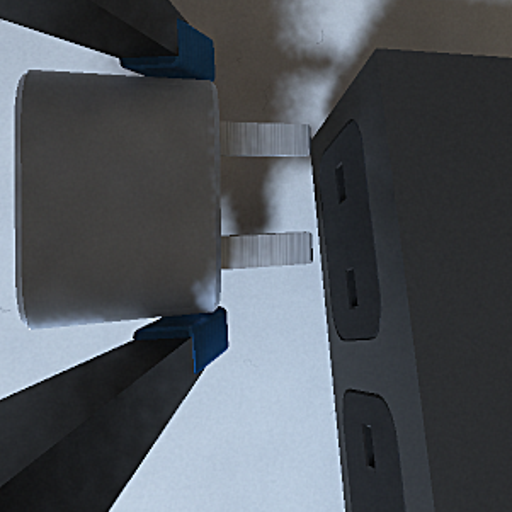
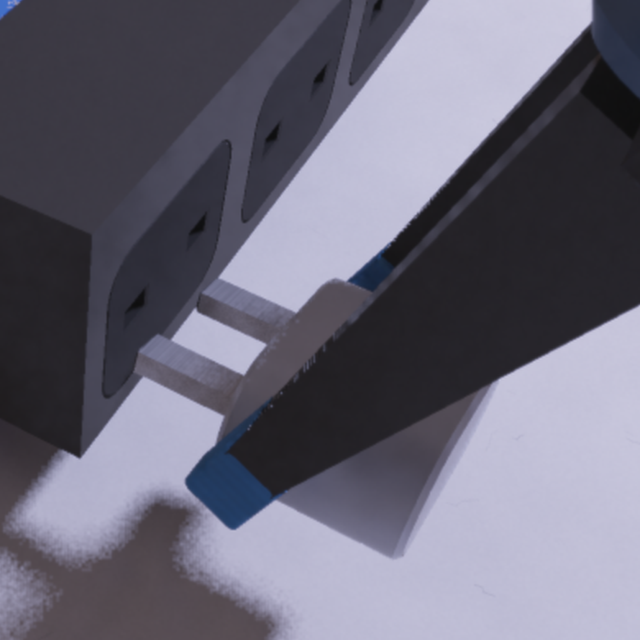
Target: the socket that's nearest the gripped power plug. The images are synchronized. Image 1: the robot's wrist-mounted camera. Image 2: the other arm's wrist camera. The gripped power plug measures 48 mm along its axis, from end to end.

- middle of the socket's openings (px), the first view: [345, 234]
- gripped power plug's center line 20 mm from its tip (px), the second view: [285, 373]
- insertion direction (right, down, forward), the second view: [-0.84, -0.40, 0.36]
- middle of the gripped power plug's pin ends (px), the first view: [310, 194]
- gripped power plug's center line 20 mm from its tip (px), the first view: [206, 195]
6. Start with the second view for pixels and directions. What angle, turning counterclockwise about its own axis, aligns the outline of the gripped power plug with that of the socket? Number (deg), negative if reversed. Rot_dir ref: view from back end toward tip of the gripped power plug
13
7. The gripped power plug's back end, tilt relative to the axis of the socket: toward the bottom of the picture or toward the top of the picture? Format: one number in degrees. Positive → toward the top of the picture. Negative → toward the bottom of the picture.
-1
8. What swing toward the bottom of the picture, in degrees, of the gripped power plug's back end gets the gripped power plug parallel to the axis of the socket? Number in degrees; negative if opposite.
-1
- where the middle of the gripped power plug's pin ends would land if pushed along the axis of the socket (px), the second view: [141, 306]
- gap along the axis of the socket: 6.4 mm
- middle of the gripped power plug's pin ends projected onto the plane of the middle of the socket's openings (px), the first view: [340, 192]
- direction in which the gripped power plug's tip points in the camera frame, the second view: [-0.83, -0.42, 0.38]
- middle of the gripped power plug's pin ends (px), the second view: [175, 321]
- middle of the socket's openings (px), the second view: [167, 269]
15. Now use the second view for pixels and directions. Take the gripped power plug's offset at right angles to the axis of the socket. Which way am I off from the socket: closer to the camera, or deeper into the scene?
Closer to the camera.
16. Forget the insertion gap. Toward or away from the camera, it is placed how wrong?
Too much toward the camera
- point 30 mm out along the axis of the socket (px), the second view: [332, 340]
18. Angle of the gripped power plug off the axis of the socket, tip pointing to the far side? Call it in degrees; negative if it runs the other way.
1
